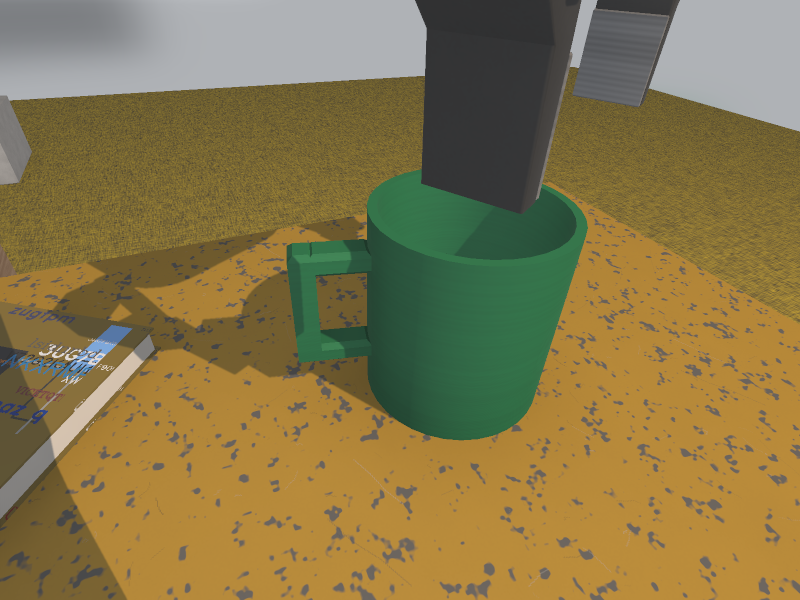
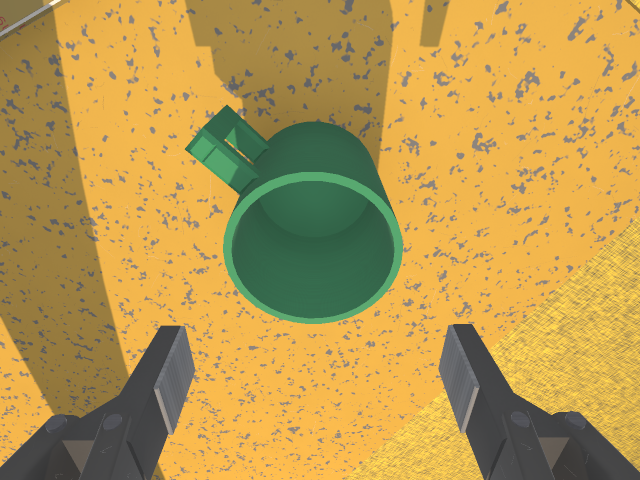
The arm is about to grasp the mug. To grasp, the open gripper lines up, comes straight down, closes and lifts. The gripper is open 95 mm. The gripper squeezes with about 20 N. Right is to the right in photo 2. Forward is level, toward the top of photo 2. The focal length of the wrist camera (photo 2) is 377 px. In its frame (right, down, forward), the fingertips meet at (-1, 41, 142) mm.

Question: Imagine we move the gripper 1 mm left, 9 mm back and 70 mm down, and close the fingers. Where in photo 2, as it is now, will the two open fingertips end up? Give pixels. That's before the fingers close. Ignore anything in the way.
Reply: (227, 264) and (400, 263)

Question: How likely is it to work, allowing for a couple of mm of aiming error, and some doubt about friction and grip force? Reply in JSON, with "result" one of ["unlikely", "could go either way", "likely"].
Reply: {"result": "could go either way"}
